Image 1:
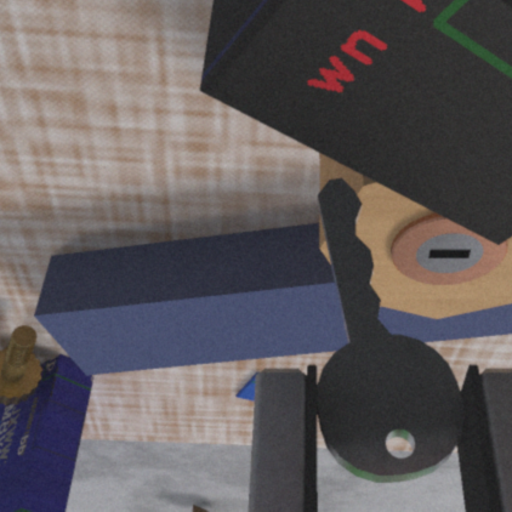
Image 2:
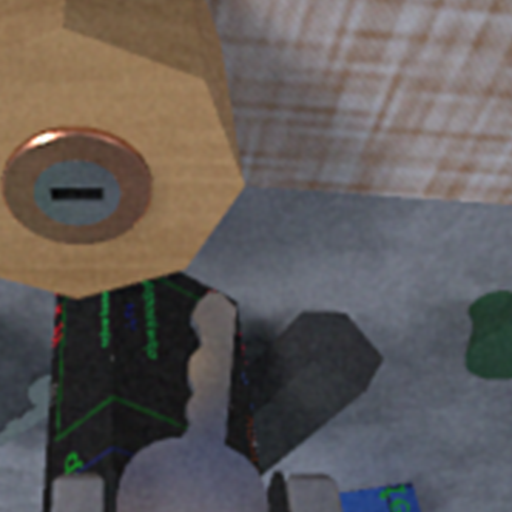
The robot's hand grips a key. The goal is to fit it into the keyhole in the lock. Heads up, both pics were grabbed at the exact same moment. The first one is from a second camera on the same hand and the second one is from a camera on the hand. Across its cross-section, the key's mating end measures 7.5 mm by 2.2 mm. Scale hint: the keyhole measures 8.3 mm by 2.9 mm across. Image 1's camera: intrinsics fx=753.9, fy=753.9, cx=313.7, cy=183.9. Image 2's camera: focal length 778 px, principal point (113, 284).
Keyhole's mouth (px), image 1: (449, 253)
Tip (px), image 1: (335, 182)
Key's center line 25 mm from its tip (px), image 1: (364, 304)
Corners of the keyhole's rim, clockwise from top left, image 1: (429, 249), (471, 249), (468, 258), (428, 258)
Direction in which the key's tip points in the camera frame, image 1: [-0.17, -0.78, 0.61]
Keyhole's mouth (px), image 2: (77, 193)
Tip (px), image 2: (215, 296)
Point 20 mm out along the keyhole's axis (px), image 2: (72, 290)
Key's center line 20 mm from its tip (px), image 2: (205, 385)
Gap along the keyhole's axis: 1.3 mm
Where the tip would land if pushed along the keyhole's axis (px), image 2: (214, 291)
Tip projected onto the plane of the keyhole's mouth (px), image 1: (335, 177)
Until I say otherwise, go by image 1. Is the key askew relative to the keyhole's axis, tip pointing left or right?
Left
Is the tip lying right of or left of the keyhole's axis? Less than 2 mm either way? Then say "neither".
Left
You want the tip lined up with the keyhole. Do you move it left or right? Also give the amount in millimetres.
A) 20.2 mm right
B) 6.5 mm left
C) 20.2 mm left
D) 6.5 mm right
A
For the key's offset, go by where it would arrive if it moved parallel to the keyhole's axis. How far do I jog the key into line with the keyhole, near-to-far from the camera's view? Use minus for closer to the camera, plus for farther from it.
+26.0 mm
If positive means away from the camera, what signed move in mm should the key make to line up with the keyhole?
+26.0 mm
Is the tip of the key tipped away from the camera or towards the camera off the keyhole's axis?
Towards
